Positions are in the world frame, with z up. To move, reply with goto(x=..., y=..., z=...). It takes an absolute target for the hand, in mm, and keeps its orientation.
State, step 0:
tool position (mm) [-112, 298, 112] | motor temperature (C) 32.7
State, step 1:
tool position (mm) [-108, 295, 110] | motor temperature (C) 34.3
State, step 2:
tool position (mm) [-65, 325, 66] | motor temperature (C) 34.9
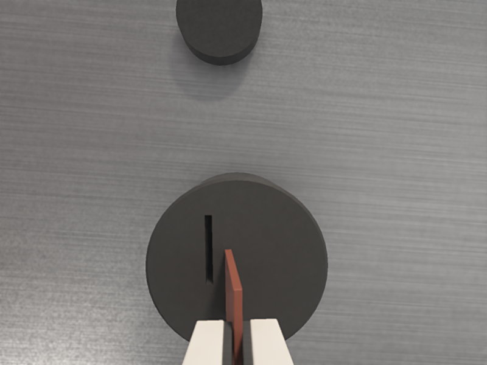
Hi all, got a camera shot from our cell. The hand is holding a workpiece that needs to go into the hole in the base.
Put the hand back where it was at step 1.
goto(x=-108, y=295, z=110)
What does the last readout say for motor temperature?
34.9 C
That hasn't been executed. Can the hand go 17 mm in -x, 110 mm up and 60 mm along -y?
goto(x=-82, y=265, z=176)
